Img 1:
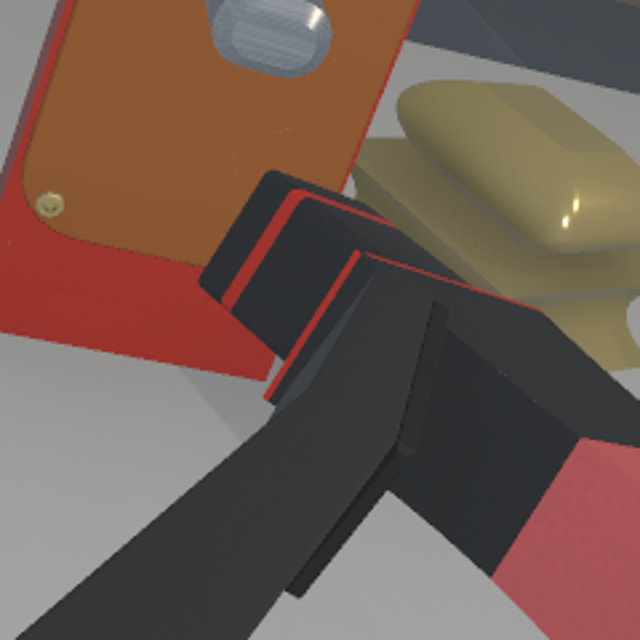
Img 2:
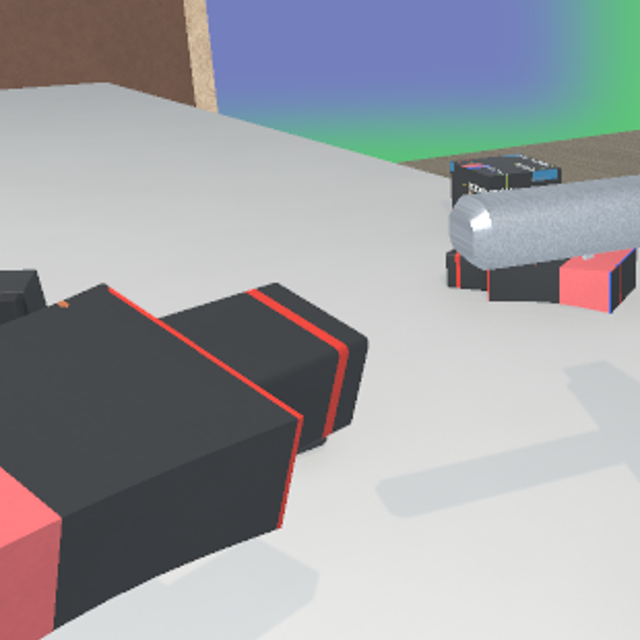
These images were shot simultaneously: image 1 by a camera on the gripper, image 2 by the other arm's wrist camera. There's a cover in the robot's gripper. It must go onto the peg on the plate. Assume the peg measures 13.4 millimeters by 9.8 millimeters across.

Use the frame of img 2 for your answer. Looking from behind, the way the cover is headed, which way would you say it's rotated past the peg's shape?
Clockwise.
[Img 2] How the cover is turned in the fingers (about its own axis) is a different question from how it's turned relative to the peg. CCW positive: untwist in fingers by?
-3.3°
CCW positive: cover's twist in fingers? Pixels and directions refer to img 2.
+3.3°
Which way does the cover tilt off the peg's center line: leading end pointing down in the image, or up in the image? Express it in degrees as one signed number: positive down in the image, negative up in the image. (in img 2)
-7.6
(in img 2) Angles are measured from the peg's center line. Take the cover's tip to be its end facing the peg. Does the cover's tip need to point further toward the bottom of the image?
Yes
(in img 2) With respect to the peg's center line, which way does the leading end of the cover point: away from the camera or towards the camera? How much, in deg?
Away, 31.0°
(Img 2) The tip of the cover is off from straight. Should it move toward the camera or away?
toward
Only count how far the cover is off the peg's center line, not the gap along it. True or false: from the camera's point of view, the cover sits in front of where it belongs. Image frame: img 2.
False
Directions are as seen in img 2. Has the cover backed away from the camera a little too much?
Yes
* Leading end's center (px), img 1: [284, 242]
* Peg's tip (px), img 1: [274, 40]
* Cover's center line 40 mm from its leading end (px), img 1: [556, 467]
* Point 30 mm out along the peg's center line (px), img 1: [308, 160]
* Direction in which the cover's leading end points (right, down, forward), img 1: [-0.72, -0.48, 0.50]
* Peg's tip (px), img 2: [461, 234]
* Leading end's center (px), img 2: [313, 353]
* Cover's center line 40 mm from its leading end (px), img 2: [33, 464]
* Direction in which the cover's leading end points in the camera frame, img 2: [0.53, -0.25, 0.81]
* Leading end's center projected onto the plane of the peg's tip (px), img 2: [472, 325]
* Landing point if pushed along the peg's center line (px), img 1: [262, 144]
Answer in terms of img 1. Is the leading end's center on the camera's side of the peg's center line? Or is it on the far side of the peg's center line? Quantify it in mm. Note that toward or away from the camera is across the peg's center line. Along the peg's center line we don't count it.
Far side, 12.3 mm
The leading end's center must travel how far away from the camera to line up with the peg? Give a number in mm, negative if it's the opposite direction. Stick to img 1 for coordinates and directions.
-12.3
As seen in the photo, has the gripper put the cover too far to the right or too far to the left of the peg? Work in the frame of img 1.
It has put it too far to the left.
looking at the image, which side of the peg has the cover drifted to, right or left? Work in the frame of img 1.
left
